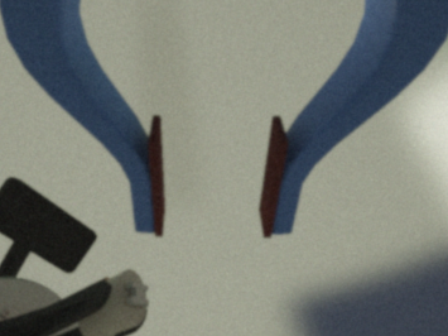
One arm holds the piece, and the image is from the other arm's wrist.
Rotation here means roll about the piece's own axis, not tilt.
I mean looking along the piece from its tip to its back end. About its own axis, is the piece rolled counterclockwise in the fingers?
Yes
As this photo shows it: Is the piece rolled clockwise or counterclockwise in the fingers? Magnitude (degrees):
19° counterclockwise
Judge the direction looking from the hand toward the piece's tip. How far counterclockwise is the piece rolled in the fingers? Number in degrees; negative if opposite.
-19
